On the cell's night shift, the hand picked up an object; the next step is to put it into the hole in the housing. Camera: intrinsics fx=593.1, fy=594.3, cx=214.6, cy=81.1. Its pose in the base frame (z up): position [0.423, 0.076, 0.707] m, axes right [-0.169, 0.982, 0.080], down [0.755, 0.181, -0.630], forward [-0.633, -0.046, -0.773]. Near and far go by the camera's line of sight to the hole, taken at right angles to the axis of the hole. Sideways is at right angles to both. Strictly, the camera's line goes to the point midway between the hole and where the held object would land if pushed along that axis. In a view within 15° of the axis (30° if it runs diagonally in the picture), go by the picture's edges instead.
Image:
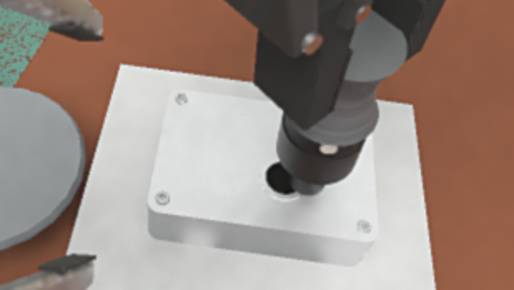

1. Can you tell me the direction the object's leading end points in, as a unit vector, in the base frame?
[0.01, 0.04, -1.00]
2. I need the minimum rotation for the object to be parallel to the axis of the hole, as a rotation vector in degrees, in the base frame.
[-2, 1, 0]
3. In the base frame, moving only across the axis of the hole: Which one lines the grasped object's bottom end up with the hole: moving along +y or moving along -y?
-y
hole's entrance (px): (283, 177)
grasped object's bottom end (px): (306, 180)
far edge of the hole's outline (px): (289, 162)
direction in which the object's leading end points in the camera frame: [-0.05, 0.65, 0.76]
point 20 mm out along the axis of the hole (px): (293, 149)
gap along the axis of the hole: 3.1 mm
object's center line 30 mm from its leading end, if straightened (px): (324, 135)
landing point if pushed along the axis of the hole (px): (305, 184)
